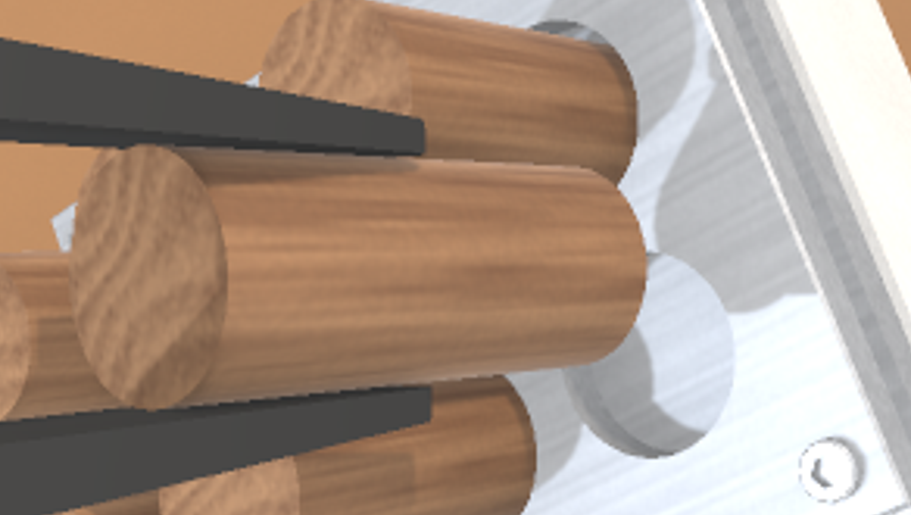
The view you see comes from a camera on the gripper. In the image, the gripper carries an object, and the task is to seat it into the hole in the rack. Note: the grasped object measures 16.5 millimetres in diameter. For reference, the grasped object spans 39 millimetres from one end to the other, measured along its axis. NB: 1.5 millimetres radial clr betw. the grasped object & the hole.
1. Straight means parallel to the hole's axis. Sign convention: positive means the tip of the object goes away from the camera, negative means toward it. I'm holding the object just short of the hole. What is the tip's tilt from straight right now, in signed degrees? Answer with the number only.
-7

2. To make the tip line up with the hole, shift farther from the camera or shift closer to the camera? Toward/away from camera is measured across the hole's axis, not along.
Farther

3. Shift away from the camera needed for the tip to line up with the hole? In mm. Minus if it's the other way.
+5.5

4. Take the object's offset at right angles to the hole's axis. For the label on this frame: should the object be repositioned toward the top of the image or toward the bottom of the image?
Bottom

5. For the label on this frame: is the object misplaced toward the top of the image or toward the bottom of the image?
Top
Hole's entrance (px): (645,355)
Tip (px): (569,266)
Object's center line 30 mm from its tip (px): (263,274)
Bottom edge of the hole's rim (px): (653,458)
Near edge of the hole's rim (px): (734,349)
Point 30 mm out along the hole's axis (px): (434,381)
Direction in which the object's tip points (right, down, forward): [0.55, -0.01, 0.83]
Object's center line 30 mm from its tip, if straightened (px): (301,275)
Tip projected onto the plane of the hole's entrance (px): (687,263)
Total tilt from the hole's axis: 7°
